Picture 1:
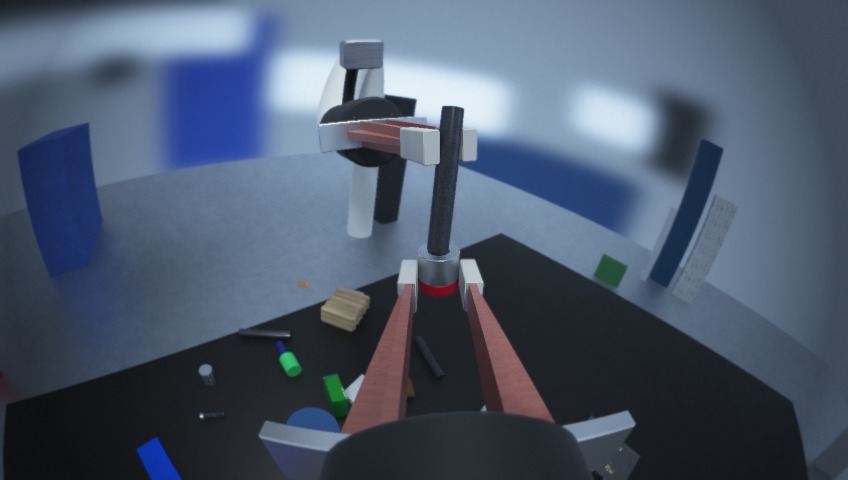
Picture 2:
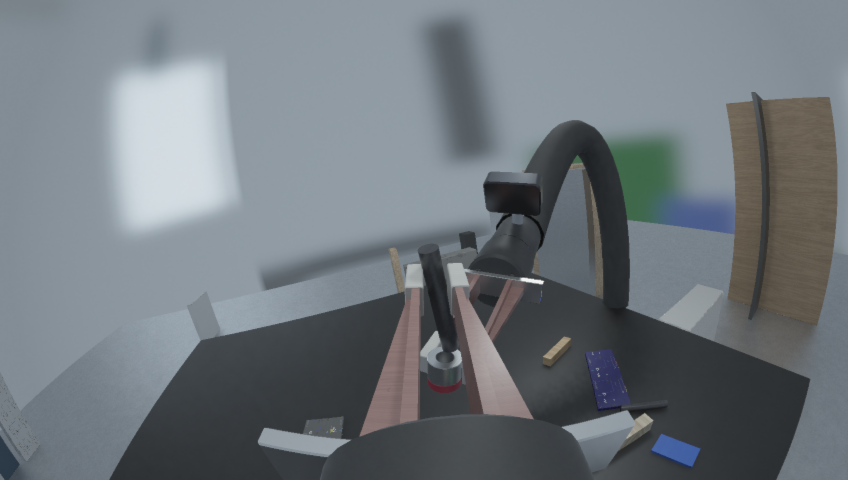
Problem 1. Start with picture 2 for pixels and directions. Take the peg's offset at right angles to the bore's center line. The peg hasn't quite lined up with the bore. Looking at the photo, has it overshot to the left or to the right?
It has overshot to the right.
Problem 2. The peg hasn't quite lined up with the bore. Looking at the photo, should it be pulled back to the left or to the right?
It should be pulled back to the left.
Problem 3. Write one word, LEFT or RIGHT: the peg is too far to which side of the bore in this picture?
RIGHT
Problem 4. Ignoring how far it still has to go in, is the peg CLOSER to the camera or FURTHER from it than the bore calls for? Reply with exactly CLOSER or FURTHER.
FURTHER
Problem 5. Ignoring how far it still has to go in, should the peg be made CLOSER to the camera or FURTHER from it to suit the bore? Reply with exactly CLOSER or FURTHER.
CLOSER
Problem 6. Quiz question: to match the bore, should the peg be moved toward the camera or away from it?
Toward it
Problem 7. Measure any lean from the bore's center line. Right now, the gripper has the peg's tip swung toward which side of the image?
Right
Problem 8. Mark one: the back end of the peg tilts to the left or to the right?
left
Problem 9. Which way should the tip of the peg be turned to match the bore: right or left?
Left
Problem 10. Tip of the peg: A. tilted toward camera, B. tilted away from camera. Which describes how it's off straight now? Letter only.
B
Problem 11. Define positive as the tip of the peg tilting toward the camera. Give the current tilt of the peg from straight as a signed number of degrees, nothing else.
-7
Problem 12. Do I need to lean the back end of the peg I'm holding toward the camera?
No.
